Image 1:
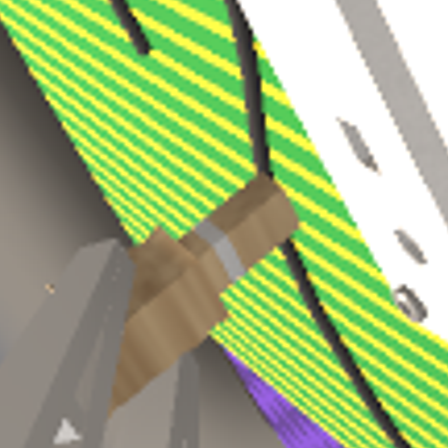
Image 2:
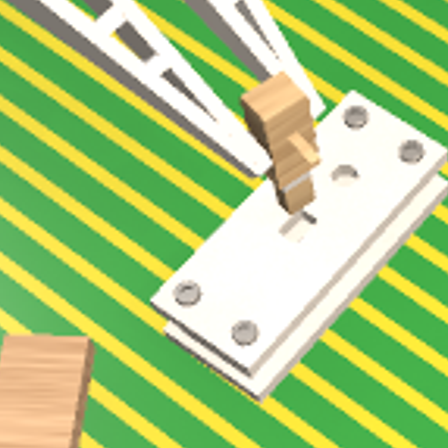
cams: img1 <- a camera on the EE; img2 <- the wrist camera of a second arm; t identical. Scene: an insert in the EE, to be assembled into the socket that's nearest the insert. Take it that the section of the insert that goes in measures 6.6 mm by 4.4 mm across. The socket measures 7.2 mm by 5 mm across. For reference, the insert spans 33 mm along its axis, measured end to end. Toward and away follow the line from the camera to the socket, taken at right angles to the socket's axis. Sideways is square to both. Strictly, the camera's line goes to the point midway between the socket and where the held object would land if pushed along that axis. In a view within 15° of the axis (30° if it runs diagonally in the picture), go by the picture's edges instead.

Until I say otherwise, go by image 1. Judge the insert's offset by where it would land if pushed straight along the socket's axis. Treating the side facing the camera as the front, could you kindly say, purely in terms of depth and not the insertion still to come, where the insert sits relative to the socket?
Behind it
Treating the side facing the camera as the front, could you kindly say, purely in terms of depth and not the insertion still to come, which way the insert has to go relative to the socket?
Toward the front
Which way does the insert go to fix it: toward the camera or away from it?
Toward the camera, 1 mm.
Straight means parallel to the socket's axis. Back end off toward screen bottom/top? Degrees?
Toward screen bottom, 2°
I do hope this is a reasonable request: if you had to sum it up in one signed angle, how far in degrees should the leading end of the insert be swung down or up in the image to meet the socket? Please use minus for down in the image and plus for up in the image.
-2°
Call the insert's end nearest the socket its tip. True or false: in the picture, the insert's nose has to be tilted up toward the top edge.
False
